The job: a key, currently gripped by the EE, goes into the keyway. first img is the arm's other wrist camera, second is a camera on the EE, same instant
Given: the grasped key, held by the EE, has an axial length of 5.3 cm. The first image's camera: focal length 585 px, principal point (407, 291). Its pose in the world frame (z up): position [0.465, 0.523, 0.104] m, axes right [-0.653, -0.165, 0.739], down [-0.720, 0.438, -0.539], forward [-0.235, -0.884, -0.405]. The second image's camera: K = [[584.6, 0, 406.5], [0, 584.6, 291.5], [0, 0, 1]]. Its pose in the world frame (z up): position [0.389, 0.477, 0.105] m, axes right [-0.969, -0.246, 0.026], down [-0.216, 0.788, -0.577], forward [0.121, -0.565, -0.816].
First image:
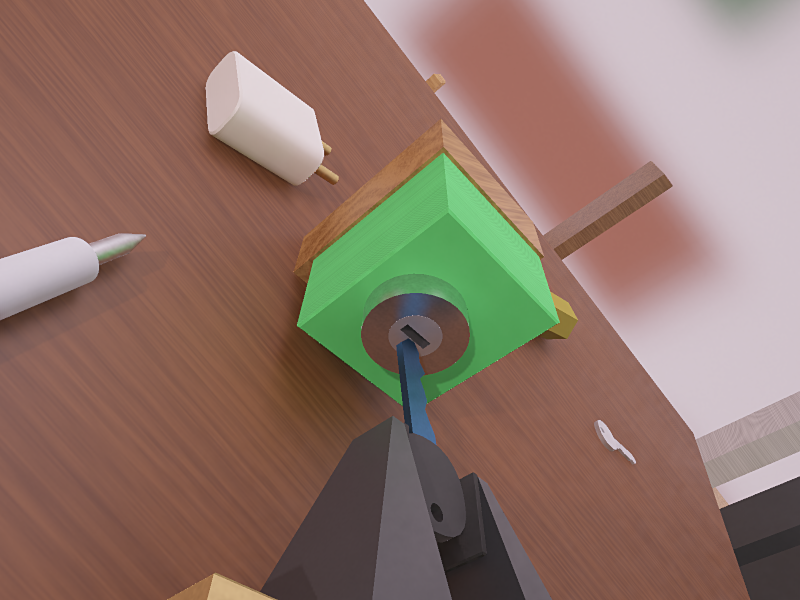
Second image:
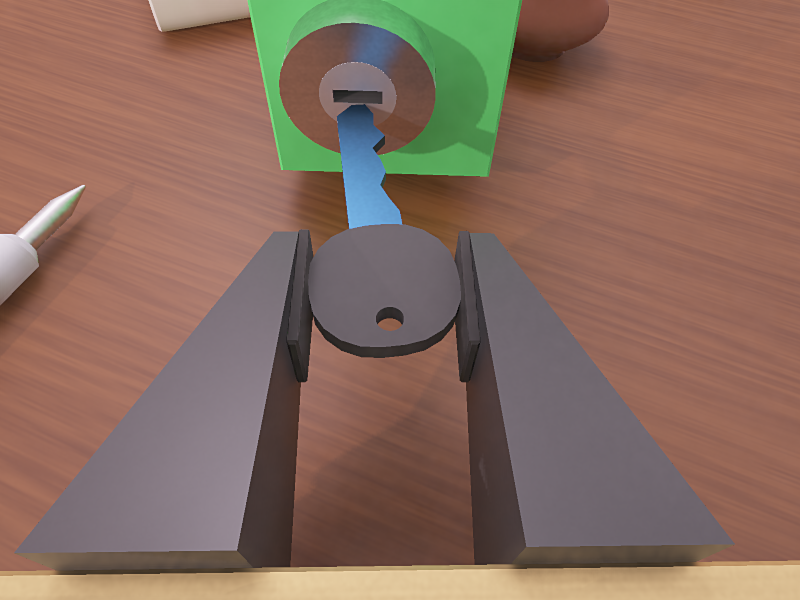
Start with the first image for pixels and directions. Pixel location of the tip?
(408, 342)

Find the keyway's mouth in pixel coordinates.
(415, 336)

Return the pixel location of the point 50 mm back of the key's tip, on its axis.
(432, 522)

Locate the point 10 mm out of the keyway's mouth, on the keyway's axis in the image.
(415, 362)

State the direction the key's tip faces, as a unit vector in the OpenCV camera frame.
[-0.10, -0.68, 0.73]

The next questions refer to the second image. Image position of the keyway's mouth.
(357, 96)

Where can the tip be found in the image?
(358, 109)

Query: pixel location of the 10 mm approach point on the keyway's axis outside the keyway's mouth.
(353, 132)

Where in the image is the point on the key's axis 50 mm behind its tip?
(391, 333)

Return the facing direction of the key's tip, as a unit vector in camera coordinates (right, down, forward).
[-0.14, -0.81, 0.57]

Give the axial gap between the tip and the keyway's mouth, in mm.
0.4 mm

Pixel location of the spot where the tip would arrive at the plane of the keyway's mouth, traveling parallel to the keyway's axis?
(358, 107)

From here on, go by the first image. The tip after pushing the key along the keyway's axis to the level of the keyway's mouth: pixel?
(408, 341)

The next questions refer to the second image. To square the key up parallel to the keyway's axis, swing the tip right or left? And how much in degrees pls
Right, 9 degrees

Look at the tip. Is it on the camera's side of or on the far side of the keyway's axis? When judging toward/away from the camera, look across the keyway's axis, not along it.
Far side

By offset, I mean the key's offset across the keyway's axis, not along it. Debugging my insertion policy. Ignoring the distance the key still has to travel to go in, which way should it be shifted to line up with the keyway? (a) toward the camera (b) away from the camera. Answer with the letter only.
a

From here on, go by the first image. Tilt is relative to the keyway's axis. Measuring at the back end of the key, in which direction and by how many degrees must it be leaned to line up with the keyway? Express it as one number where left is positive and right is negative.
+6°

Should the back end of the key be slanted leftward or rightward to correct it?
It should be slanted leftward.
